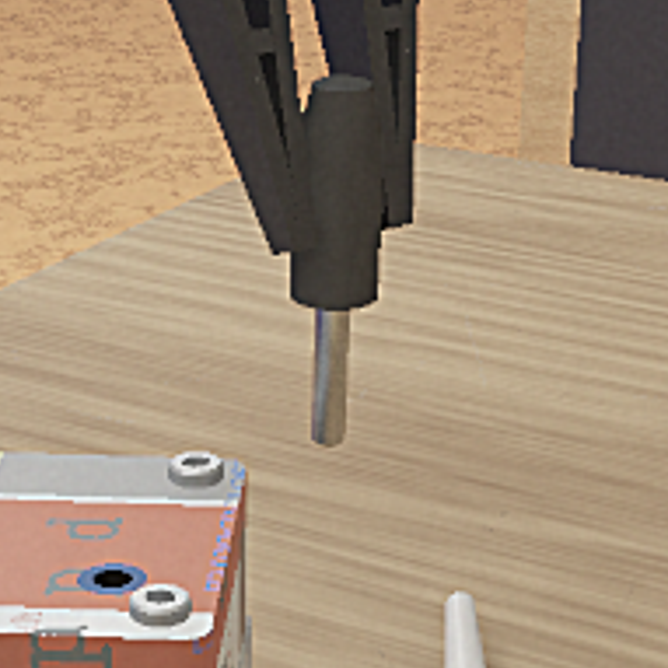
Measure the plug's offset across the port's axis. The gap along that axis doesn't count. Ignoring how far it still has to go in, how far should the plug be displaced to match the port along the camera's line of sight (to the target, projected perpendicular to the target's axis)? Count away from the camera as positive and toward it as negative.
-32 mm
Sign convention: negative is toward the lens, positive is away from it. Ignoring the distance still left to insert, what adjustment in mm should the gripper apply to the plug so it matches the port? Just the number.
-32
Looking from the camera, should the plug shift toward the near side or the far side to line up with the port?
Near side
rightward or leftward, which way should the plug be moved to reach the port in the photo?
leftward
